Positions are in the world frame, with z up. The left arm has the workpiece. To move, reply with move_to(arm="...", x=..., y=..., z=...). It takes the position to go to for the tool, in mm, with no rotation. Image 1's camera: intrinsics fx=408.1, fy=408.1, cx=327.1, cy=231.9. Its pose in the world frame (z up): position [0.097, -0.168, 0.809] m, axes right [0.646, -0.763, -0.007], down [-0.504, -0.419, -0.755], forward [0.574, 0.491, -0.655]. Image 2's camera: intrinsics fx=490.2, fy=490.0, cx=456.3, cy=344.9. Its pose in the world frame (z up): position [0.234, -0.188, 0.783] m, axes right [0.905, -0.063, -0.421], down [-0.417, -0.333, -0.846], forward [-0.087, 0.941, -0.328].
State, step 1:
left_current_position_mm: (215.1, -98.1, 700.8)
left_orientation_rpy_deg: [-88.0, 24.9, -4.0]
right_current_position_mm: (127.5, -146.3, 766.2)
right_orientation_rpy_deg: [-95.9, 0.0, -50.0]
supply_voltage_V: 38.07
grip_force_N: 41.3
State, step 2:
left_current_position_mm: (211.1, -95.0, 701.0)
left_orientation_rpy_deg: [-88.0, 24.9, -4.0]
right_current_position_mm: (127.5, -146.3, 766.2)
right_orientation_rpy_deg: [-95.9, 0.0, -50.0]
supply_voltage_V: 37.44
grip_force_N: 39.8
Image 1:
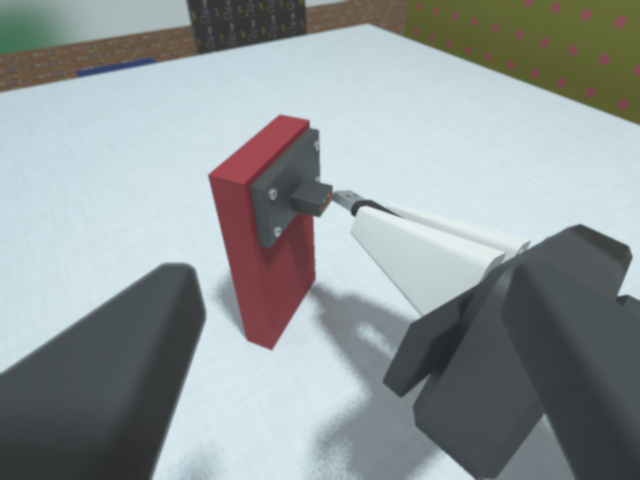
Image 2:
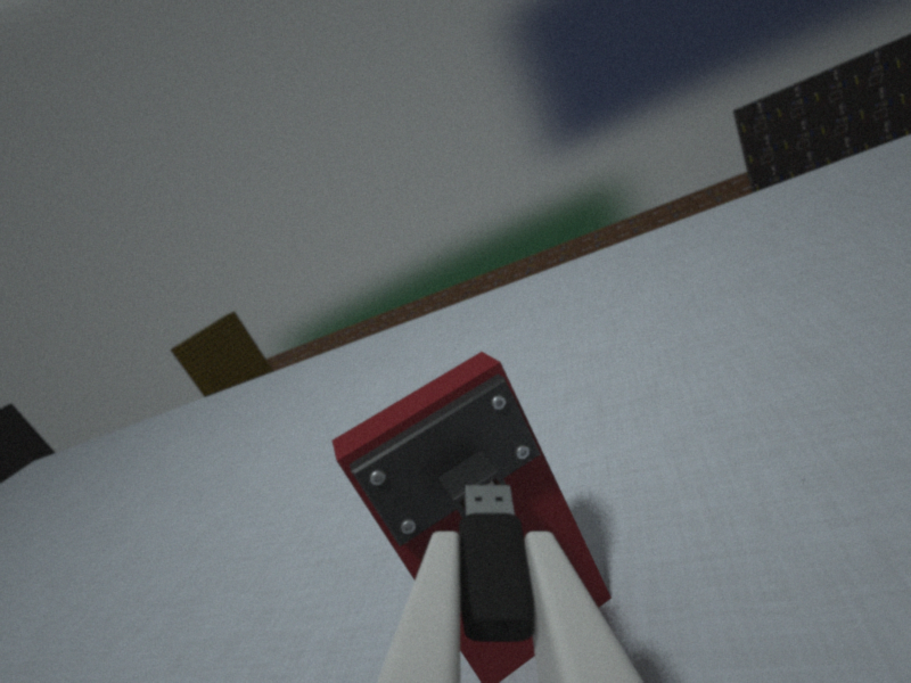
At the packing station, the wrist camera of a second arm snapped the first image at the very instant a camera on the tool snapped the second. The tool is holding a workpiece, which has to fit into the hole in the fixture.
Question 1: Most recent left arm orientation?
[-88.0, 24.9, -4.0]
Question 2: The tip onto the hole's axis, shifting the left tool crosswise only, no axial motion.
move_to(arm="left", x=209.9, y=-95.4, z=696.3)
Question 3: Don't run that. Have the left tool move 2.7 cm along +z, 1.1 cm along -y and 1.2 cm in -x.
move_to(arm="left", x=199.1, y=-106.0, z=728.0)
